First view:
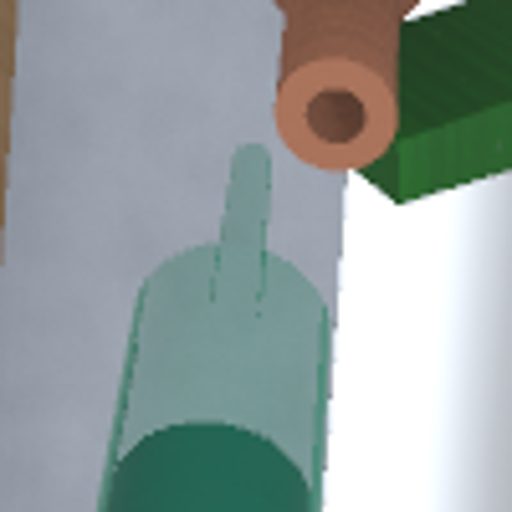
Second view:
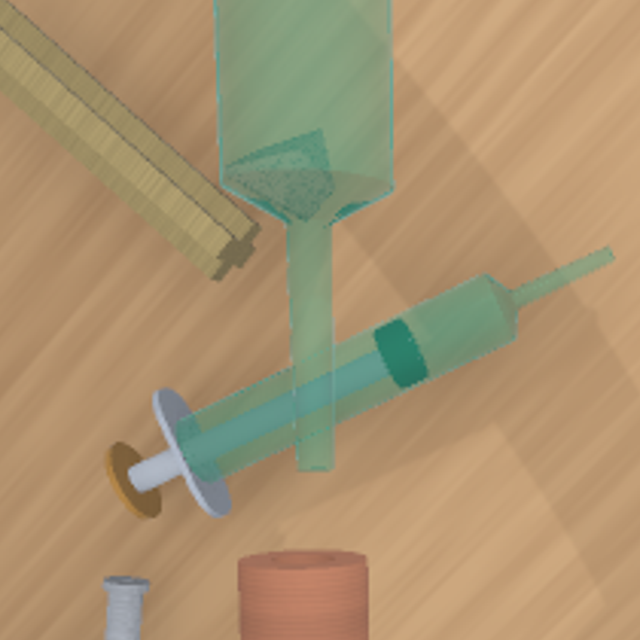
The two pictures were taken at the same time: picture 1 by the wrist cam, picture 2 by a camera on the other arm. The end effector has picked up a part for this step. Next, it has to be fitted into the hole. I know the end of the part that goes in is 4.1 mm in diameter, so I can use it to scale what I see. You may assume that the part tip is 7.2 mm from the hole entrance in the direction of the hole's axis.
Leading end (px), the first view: [252, 159]
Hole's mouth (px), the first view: [335, 116]
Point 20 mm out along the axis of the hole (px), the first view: [328, 240]
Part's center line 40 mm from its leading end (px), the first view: [217, 456]
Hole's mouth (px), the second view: [303, 558]
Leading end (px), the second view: [315, 469]
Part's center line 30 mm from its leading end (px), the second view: [306, 124]
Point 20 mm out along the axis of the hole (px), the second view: [297, 320]
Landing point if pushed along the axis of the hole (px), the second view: [316, 547]
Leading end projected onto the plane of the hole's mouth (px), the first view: [257, 117]

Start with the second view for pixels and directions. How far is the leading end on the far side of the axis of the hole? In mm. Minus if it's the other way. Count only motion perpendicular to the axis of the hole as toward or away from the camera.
6.9

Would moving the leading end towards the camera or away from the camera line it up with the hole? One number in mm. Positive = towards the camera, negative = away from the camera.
6.9

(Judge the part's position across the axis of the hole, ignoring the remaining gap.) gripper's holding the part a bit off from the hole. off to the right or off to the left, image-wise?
to the right

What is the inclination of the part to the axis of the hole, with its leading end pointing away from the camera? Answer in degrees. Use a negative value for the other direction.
0
